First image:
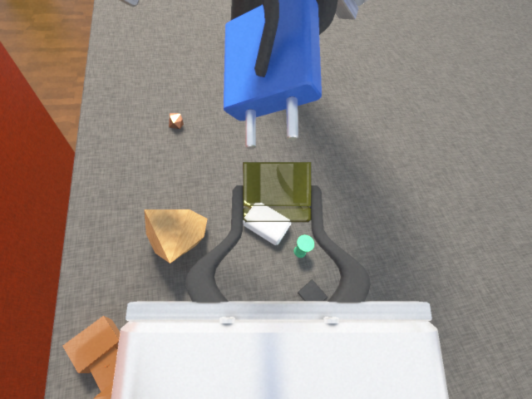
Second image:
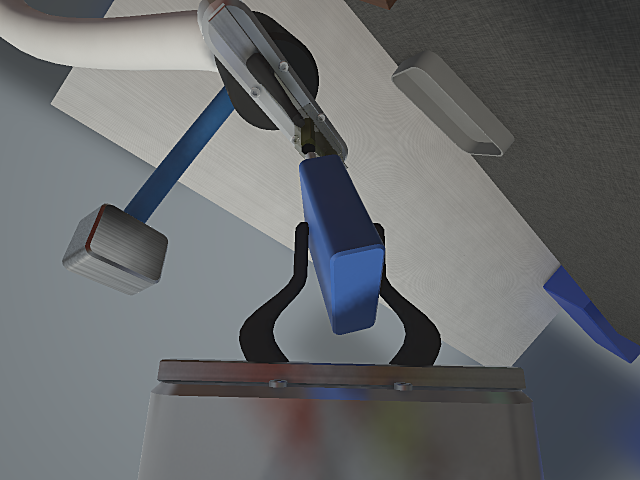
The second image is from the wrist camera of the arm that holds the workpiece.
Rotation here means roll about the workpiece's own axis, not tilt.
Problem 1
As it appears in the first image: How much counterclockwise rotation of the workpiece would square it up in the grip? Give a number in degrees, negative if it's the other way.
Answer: 3
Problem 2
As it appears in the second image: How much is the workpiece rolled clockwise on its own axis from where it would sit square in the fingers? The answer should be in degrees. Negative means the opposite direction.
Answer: -3
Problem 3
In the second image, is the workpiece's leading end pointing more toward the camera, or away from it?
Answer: away
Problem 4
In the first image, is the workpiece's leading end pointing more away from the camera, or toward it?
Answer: toward
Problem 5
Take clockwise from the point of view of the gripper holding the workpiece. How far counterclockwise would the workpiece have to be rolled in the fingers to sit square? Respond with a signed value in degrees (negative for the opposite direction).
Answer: -3
